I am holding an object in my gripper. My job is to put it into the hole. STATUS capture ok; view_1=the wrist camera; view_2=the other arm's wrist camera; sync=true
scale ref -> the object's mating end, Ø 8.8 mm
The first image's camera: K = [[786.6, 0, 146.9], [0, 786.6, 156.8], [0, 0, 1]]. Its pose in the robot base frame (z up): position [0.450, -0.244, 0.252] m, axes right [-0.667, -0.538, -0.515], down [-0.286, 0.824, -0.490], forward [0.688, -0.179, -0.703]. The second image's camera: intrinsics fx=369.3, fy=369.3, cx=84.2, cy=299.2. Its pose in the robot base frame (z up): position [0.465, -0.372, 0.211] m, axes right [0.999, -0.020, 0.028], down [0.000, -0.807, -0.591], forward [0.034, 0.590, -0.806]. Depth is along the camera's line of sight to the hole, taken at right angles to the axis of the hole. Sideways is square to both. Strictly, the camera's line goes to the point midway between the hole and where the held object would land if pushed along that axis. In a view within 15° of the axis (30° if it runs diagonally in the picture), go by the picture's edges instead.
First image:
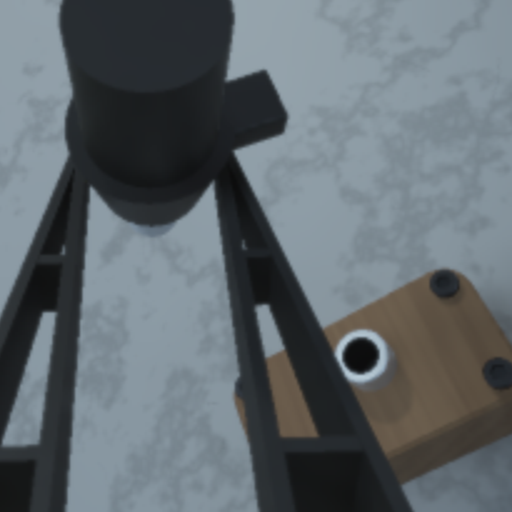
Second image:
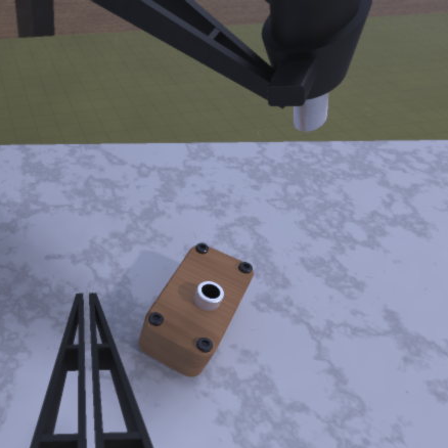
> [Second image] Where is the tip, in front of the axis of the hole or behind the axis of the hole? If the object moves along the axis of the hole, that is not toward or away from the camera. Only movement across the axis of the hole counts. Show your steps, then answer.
The second image: tip at x=310, y=120, hole at x=210, y=291
The first image: tip at x=152, y=213, hole at x=360, y=355
Let g be the gap along the axis, d the offset away from the second image's camera, and s the offset to the right in the second image
s ≈ 3.6 mm
In the second image it looks 60.2 mm out along the axis: 0.67 g + 0.74 d - 0.01 s = 60.2
In the first image it looks 7.0 mm across the axis (down is positive): 0.95 d - 0.3 s = 7.0
Solving: g = 80.5 mm, d = 8.5 mm
=> Behind

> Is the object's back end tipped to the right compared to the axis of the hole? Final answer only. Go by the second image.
No

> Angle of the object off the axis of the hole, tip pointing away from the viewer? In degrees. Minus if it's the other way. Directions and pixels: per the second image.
26
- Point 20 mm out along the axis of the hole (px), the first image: x=330, y=326
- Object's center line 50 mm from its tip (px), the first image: x=147, y=54
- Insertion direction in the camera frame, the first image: [0.52, 0.49, 0.70]
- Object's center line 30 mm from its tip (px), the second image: x=313, y=27
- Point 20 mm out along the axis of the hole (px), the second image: x=224, y=263
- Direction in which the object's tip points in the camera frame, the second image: [0.47, 0.36, 0.81]
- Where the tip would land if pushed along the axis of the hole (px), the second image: x=224, y=282
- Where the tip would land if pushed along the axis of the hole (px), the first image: x=322, y=359

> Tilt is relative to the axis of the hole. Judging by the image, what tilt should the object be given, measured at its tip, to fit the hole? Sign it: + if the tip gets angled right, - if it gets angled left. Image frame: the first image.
29°

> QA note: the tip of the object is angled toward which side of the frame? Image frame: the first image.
Left
